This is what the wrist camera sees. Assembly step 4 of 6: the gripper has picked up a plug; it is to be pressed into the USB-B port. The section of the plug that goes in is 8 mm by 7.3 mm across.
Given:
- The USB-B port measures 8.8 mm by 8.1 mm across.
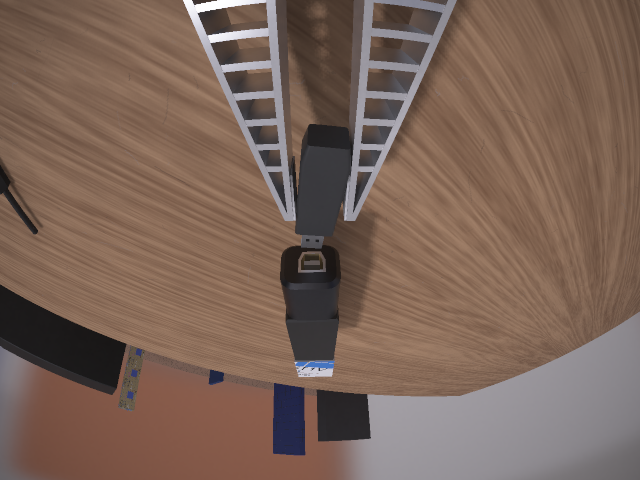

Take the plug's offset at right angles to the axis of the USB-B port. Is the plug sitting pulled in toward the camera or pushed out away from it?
Pushed out away from the camera, 4 mm.
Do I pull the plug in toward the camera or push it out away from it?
Pull it in toward the camera, 4 mm.
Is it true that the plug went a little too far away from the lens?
Yes
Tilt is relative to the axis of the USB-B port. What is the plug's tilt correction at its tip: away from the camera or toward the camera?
The tip needs 8° toward the camera.
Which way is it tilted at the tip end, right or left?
left
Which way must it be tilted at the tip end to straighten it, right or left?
right
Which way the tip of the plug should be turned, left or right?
It should be turned to the right.
